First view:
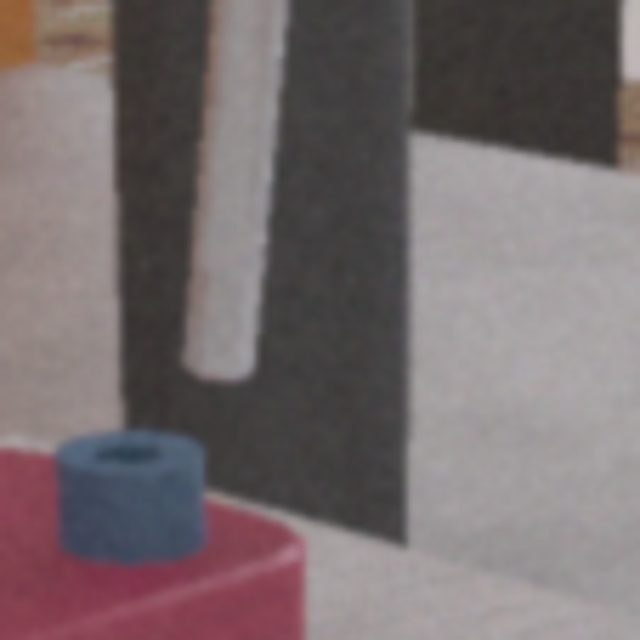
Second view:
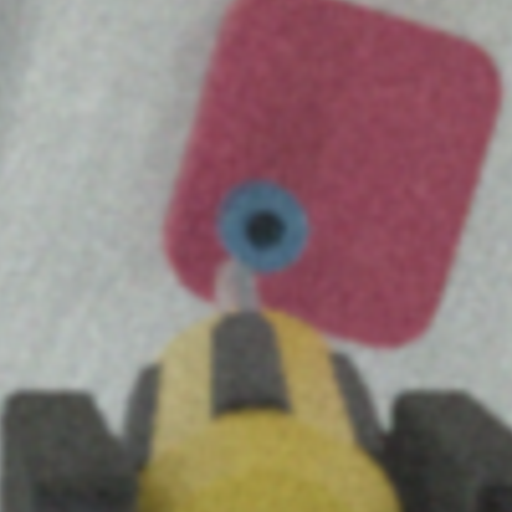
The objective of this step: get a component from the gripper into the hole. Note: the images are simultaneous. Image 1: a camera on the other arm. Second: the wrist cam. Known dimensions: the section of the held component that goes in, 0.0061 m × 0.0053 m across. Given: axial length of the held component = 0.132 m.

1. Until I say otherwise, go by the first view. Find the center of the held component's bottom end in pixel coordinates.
(218, 371)

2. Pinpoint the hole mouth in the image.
(129, 452)

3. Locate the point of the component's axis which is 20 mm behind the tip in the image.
(237, 152)

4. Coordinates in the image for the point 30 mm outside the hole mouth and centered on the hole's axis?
(121, 112)

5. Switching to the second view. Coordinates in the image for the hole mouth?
(266, 230)

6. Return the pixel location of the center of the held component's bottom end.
(234, 277)

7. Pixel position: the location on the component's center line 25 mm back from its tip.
(237, 308)

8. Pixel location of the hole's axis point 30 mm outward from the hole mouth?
(302, 270)

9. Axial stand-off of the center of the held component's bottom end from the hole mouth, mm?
6.7 mm

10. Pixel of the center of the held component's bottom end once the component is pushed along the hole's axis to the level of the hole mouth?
(227, 268)

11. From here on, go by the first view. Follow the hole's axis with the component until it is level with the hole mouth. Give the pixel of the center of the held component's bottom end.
(219, 444)

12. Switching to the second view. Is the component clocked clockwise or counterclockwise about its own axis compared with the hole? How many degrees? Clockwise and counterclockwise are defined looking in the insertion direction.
Unclear from this view: probably between 9.0° clockwise and 22.0° counterclockwise. I'd look again from closer, or from another side.

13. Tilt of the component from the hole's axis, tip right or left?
Right

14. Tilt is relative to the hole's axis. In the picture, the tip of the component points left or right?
right

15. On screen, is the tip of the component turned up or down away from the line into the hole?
down

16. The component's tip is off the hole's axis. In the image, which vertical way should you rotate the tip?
Up

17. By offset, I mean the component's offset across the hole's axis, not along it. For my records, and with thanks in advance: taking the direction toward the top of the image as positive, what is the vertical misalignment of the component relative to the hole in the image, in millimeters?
-6.2 mm

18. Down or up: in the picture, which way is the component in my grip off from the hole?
down

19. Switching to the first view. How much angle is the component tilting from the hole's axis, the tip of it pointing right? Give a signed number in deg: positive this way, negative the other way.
-5.3

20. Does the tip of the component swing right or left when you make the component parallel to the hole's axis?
Right
